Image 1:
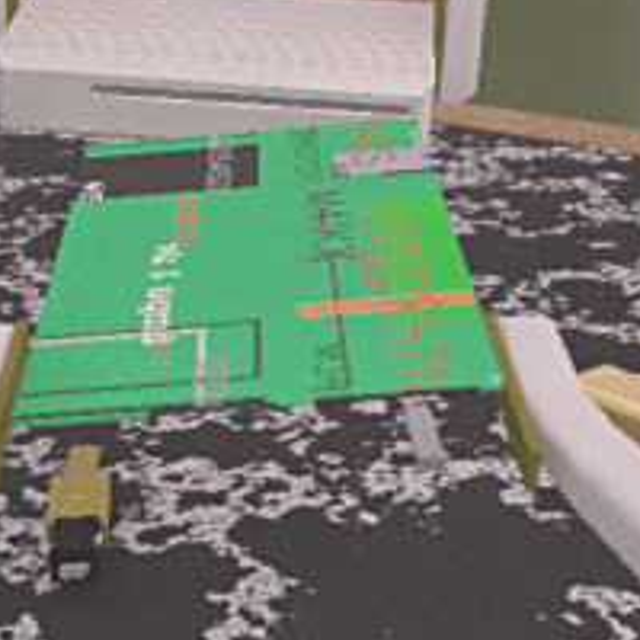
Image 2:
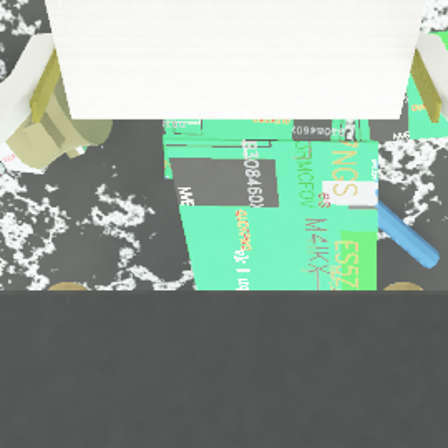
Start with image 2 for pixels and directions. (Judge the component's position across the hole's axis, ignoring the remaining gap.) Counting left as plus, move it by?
2 mm

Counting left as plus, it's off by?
-2 mm

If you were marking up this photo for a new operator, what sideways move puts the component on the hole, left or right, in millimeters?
Left, 2 mm

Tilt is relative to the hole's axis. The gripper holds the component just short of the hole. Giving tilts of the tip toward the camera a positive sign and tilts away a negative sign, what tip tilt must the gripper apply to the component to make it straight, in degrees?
+7°

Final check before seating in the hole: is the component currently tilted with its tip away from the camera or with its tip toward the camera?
It is tilted with its tip 7° away from the camera.

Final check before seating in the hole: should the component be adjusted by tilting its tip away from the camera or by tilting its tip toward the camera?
It should be adjusted by tilting its tip 7° toward the camera.

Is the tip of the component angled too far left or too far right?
Too far left
